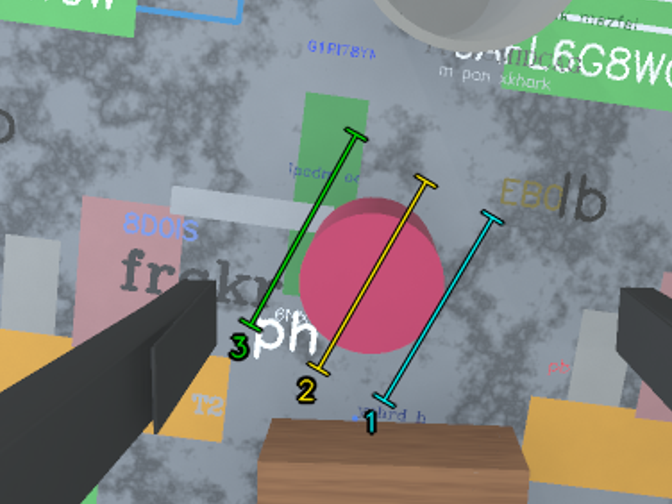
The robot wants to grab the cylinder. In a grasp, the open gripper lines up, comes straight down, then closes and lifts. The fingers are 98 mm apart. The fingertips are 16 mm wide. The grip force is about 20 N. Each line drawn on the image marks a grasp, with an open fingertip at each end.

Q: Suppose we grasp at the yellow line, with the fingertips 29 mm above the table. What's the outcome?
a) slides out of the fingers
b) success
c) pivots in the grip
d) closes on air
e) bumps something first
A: b
